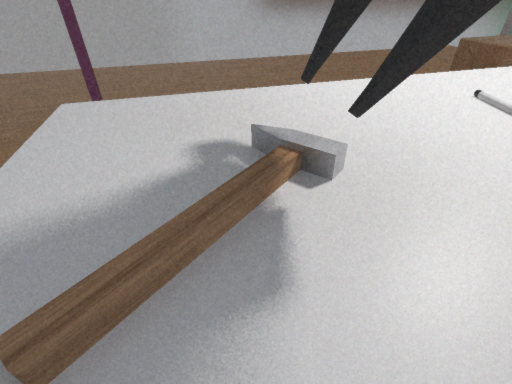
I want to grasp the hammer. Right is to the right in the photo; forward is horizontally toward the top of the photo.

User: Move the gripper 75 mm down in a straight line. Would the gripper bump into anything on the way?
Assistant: Yes
